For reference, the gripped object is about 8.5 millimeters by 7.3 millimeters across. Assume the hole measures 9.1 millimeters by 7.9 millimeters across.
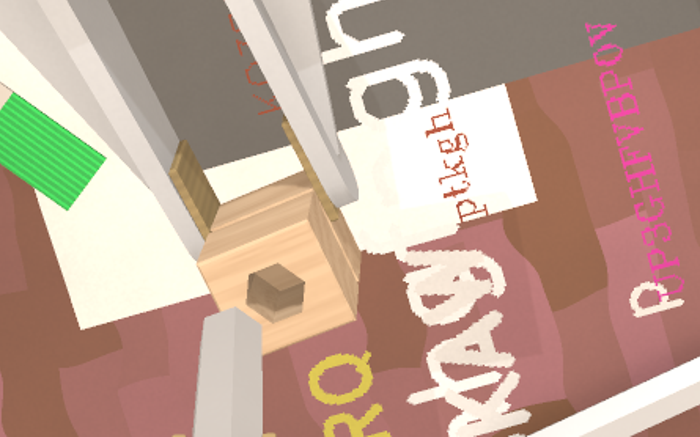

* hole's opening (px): (275, 293)
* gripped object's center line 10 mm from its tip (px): (229, 380)
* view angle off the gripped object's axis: 31 degrees
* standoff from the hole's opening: 14.4 mm
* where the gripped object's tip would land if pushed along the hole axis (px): (245, 283)
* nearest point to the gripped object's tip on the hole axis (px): (263, 344)
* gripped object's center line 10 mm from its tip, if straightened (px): (218, 375)
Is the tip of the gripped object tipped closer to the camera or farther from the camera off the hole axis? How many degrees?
2 degrees closer
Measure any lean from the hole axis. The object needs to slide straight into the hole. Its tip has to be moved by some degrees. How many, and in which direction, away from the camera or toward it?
2 degrees, away from the camera.
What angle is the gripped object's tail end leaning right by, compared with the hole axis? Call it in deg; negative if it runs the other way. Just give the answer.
+8
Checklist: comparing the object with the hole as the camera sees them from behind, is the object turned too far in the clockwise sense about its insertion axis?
Yes
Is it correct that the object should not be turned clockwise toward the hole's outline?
Yes
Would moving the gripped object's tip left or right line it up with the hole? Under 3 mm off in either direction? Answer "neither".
right
